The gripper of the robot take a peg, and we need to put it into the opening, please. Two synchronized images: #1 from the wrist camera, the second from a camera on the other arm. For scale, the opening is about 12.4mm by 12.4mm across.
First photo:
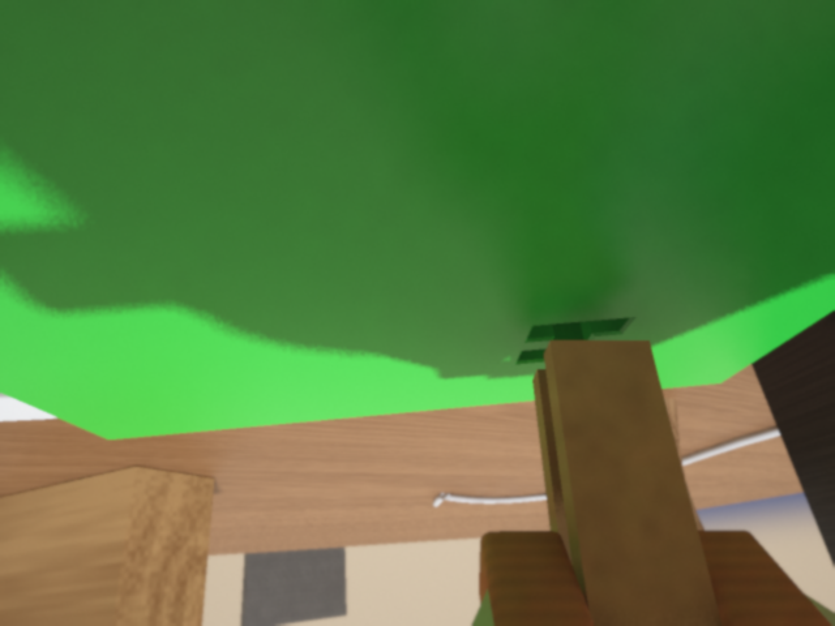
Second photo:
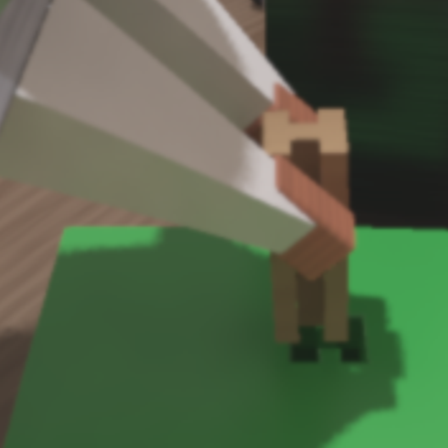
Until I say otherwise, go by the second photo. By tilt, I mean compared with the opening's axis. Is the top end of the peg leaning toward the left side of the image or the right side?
Left side

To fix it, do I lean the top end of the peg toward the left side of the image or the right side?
Right side

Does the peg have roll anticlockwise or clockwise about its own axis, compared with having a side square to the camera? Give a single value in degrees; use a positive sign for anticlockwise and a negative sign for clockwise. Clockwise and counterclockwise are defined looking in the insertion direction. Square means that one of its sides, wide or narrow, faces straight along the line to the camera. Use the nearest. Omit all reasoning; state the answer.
0

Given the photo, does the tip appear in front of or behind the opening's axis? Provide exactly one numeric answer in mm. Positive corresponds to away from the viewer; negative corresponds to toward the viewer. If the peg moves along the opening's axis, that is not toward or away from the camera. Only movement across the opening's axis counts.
0.1

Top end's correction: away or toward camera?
away

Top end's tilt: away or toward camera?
toward
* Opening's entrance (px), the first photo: (571, 342)
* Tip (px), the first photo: (586, 361)
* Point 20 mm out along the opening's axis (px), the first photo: (608, 497)
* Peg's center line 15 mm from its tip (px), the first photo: (608, 483)
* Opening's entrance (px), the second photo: (328, 337)
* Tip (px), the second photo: (310, 317)
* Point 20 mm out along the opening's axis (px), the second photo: (334, 237)
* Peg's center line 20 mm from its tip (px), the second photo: (307, 220)
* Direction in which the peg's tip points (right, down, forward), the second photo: [0.07, 0.62, 0.78]
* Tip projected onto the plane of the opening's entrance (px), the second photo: (309, 336)
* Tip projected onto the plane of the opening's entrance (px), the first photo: (579, 332)

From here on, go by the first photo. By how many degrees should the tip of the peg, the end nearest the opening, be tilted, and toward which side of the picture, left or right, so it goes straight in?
4° to the left

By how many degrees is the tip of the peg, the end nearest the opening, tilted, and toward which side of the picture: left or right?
4° to the right

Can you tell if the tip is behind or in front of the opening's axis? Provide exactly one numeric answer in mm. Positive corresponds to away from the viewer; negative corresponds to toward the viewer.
-2.8
